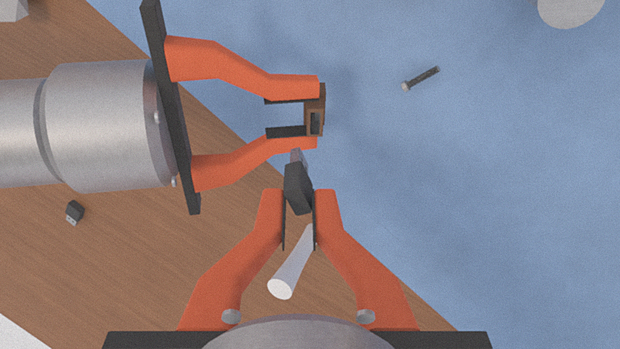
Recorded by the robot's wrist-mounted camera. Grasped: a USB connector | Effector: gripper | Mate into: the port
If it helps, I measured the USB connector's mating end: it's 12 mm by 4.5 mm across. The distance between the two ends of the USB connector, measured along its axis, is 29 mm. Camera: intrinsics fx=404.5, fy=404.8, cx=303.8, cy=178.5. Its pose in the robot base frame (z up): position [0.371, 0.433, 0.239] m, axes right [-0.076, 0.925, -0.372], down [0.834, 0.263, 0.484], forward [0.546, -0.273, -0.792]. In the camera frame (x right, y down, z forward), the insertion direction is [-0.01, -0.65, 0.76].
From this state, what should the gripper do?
Swing the USB connector's tail end 2.6° nearer to the camera, pivoting on its tip. Twist it 20.6° clockwise, as seen from its tail end. Move the USB connector 8 mm to the right and 9 mm nearer to the camera. Then push it straight in.
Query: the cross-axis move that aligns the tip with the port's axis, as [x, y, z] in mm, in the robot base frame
[-10.1, 6.6, -1.4]
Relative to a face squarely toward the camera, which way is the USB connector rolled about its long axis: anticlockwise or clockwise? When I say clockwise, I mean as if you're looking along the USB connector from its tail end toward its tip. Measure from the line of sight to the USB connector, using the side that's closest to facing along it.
Anticlockwise
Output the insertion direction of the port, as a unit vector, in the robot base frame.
[-0.12, -0.39, -0.91]
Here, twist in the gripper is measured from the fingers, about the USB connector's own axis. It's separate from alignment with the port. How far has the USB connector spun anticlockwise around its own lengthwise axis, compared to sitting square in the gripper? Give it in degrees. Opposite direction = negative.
+20.7
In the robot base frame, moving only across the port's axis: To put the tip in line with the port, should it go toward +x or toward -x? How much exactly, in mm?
-x, 10 mm
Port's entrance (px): [315, 123]
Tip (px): [299, 157]
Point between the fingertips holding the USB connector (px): [299, 196]
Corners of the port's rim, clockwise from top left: [310, 112], [320, 112], [319, 134], [309, 134]
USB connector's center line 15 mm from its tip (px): [298, 179]
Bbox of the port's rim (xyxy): [309, 112, 320, 134]
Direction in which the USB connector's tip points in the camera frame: [0.01, -0.68, 0.73]
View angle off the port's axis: 32.5°
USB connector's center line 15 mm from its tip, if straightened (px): [299, 178]
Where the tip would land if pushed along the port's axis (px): [299, 140]
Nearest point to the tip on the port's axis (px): [316, 139]
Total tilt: 2.9°
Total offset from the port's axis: 12 mm
